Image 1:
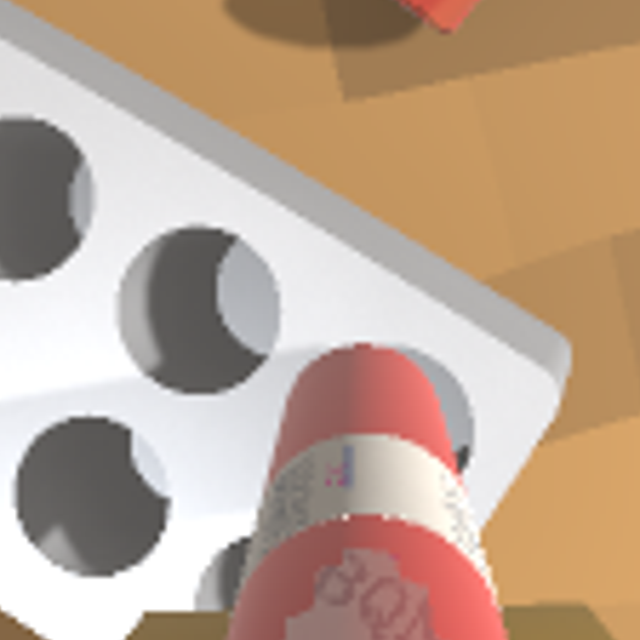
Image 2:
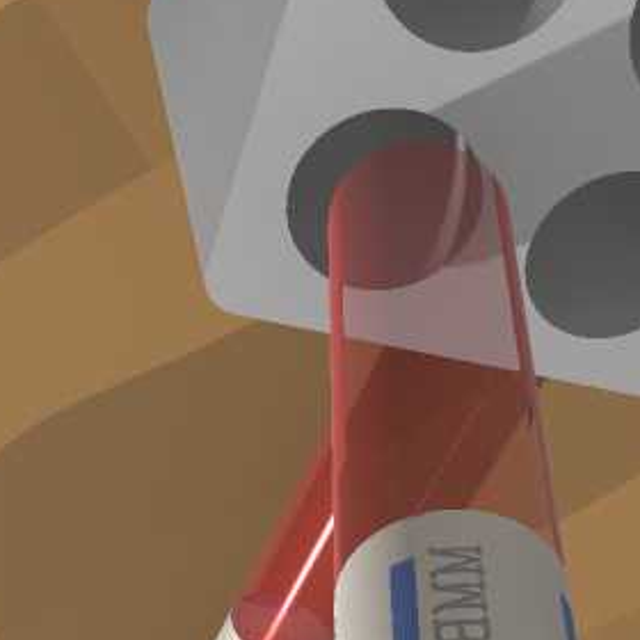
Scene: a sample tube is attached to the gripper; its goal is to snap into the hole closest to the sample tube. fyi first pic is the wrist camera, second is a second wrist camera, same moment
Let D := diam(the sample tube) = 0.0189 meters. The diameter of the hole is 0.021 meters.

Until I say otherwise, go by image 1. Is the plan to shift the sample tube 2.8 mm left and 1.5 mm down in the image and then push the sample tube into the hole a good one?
No. That move goes the wrong way. Tilt the sample tube's tail end 9 degrees left and 3 degrees up in the image, pivoting on its tip. Shift the sample tube 2.8 mm right and 1.5 mm down in the image. Then guide it straight in.
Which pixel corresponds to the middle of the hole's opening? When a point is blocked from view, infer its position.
[388, 430]
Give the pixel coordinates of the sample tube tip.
[362, 420]
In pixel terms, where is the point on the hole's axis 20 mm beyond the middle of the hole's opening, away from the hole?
[363, 453]
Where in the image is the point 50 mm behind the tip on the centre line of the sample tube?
[363, 517]
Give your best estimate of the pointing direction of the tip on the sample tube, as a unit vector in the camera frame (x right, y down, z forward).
[-0.01, -0.28, 0.96]
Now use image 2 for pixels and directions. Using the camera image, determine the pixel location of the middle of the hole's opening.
[385, 203]
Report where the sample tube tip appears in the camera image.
[419, 221]
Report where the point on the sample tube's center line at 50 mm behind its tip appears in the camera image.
[445, 528]
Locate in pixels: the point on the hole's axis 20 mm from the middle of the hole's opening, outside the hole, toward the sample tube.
[425, 310]
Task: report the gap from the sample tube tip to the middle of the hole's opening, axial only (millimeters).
2.7 mm
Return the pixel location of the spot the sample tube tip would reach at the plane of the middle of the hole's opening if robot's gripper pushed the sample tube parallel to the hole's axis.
[413, 208]
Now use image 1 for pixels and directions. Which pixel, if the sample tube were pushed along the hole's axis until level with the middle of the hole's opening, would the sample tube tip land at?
[365, 417]
